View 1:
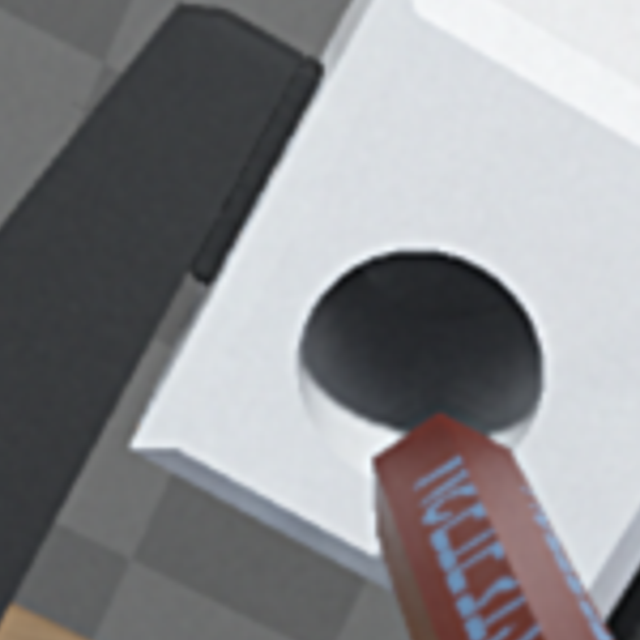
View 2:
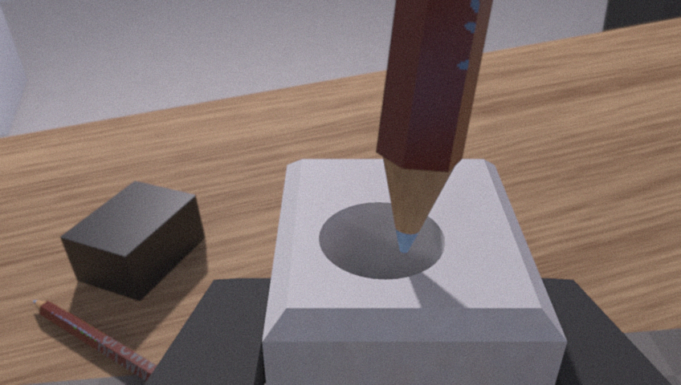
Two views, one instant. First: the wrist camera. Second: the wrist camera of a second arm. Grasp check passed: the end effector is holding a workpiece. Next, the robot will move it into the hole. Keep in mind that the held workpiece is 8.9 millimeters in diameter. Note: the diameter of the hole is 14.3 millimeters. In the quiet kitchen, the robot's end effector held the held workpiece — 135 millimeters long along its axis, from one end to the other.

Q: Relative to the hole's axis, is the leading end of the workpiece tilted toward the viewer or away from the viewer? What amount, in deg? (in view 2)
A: 9 deg toward

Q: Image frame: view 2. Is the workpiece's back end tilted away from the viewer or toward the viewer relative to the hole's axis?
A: away

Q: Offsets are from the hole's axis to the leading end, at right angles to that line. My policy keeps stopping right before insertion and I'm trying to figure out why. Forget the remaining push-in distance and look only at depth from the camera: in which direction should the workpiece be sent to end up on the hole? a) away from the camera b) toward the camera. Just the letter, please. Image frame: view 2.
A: a

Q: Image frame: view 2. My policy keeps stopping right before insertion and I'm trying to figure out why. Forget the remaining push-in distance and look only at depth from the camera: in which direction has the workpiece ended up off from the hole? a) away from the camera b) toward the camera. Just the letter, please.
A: b

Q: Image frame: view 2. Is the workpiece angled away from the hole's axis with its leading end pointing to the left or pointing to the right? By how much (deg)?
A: 5 deg left

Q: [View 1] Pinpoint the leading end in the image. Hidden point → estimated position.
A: (422,444)

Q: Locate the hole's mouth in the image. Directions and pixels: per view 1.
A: (420,371)

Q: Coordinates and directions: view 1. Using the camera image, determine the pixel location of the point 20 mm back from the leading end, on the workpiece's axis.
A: (461,534)

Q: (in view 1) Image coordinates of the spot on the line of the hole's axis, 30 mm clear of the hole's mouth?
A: (384,551)

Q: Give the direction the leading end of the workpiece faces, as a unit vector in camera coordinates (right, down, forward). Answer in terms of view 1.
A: [-0.17, -0.37, 0.91]

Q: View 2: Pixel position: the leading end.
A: (403,250)

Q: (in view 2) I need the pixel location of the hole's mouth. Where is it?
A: (381,237)

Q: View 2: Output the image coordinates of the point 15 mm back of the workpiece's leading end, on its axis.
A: (425,118)

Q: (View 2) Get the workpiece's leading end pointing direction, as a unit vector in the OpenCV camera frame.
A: [-0.10, 0.90, 0.41]

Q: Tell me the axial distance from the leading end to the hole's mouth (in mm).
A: 0.9

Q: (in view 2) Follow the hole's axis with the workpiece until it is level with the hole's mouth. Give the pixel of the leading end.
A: (403,257)

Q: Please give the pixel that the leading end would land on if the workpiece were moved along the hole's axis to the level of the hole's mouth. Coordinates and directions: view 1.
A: (423,439)

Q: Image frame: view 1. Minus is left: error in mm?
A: 0.9 mm

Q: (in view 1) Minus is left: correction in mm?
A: -0.9 mm

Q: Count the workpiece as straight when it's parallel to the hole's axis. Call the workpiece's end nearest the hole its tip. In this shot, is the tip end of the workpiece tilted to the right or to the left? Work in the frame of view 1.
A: It's tilted to the left.

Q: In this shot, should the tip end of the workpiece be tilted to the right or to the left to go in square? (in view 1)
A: It should be tilted to the right.
